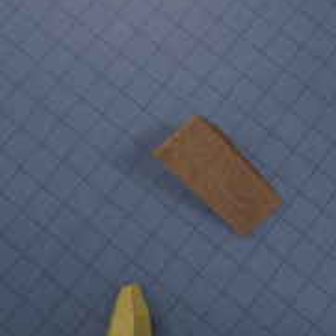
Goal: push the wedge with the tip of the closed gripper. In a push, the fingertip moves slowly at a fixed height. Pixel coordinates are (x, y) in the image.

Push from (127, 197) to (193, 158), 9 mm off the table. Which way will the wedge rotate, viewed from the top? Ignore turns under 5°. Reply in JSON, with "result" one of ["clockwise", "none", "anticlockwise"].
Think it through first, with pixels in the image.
In the image, it goes mostly right.
The center of mass is at (214, 167).
The push's line passes above the center of mass.
Pushing right, above the center of mass, turns it clockwise.
Answer: {"result": "clockwise"}
